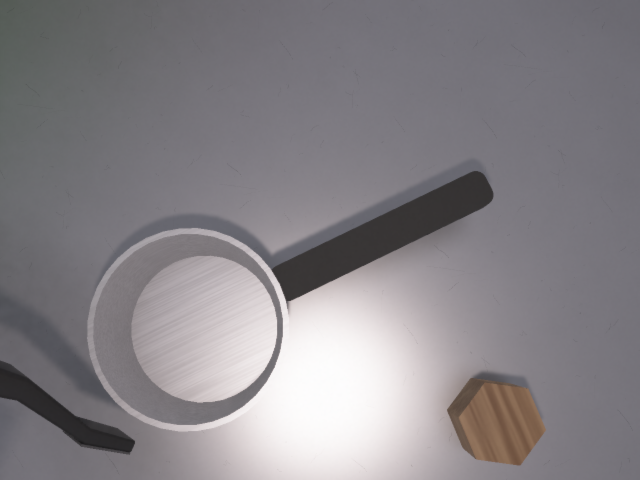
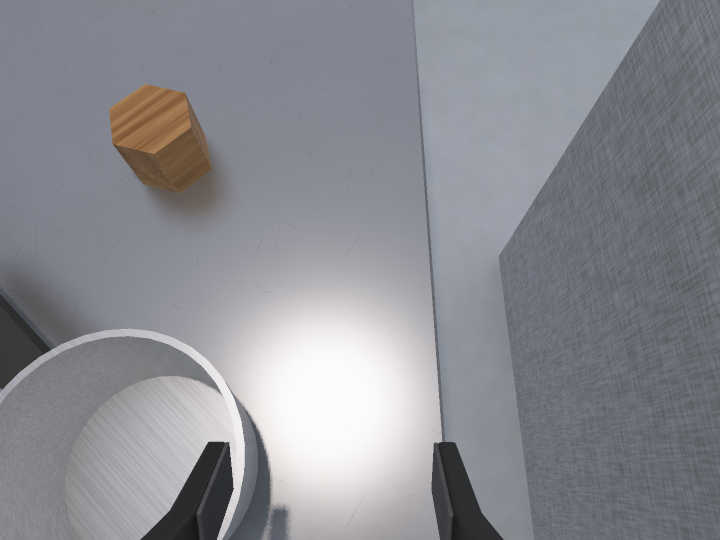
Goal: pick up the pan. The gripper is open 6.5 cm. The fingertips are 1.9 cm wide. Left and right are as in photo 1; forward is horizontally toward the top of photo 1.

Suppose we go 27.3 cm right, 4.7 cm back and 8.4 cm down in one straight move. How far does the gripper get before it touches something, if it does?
All the way
